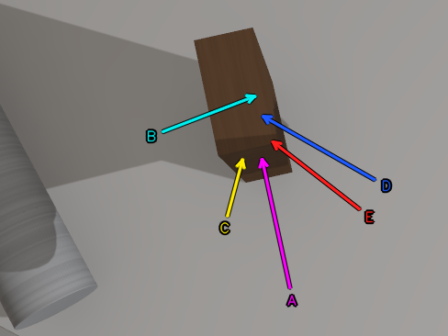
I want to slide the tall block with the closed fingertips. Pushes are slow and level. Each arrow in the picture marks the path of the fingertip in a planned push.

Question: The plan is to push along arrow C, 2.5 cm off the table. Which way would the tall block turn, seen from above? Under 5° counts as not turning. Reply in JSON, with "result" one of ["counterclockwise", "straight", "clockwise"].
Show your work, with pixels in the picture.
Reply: The push goes from (227, 216) to (242, 159).
In the picture, it goes mostly up.
The center of mass is at (248, 114). Projected to the push's height, it's at (253, 121).
The push's line passes through the center of mass.
Pushing up, through the center of mass, slides it with almost no turn.
Answer: {"result": "straight"}
